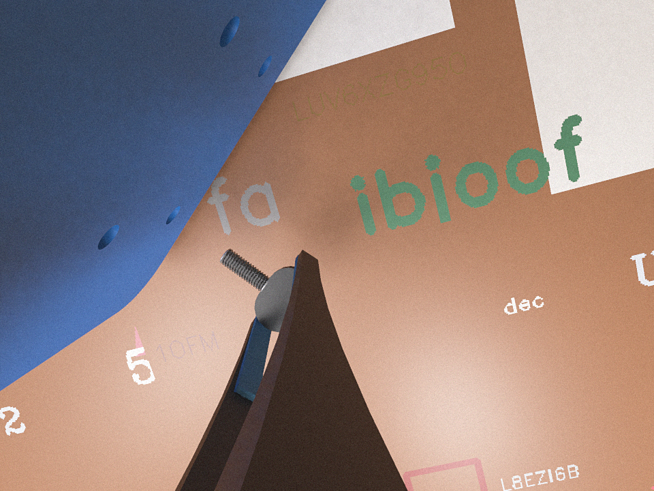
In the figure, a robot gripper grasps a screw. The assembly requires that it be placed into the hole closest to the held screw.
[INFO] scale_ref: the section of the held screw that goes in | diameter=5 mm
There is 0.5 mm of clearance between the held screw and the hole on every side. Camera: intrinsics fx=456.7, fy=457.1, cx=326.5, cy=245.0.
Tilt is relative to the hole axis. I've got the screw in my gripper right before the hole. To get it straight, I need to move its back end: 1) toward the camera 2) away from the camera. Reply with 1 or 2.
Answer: 2
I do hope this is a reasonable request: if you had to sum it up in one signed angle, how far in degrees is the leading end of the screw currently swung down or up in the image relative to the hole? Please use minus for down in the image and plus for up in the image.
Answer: +2°
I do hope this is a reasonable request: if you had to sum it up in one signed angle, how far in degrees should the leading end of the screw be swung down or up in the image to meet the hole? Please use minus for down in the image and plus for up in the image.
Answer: -2°
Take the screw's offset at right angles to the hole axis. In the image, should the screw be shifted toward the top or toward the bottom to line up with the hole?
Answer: Toward the top
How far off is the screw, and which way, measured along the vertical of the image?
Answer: 1.1 mm toward the bottom
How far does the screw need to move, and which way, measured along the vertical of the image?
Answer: 1.1 mm toward the top
